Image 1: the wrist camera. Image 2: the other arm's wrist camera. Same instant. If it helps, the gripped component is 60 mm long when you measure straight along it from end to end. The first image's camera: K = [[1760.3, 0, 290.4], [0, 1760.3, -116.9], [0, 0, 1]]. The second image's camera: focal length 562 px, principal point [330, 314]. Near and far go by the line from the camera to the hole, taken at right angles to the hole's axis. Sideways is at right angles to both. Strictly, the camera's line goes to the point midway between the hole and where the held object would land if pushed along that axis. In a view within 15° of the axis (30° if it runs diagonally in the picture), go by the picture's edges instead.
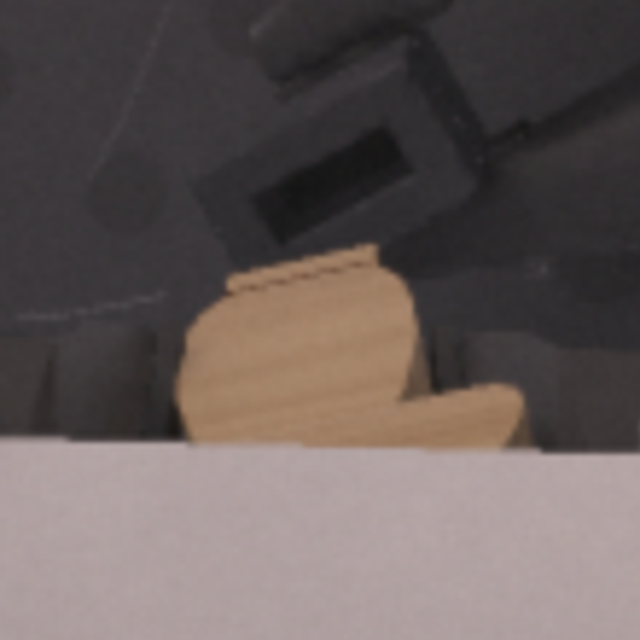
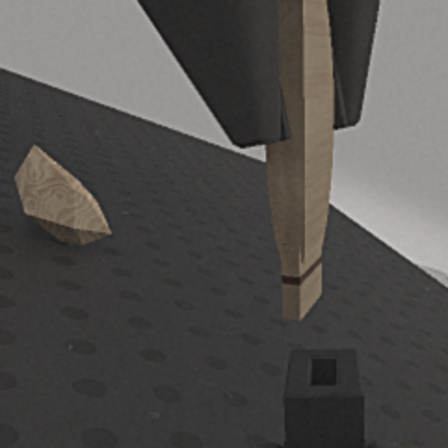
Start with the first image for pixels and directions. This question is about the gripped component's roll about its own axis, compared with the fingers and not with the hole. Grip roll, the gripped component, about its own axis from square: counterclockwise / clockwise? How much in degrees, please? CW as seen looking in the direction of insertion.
counterclockwise, 14°
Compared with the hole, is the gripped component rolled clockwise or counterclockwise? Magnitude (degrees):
clockwise, 18°
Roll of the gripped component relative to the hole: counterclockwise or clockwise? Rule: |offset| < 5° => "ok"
clockwise
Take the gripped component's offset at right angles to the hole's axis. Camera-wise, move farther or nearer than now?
Nearer
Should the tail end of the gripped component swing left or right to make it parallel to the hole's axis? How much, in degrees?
left, 4°
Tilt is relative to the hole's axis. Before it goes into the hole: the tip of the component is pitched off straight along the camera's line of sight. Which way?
Away from the lens
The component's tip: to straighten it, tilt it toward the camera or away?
Toward, by 8°.
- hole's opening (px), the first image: [331, 187]
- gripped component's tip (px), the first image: [305, 279]
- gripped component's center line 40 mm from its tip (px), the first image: [307, 439]
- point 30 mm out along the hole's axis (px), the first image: [278, 307]
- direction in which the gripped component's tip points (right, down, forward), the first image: [0.01, 0.02, 1.00]
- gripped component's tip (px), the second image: [302, 306]
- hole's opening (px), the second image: [323, 369]
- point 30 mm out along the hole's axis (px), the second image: [320, 184]
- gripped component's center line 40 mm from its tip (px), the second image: [300, 37]
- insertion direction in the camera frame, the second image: [0.01, 0.96, 0.29]
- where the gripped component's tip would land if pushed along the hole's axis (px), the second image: [304, 363]
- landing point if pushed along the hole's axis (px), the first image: [321, 241]
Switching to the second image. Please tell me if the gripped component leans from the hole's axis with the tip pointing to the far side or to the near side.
far side
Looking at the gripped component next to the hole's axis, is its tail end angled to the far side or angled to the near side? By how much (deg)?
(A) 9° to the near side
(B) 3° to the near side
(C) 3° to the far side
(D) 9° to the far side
A
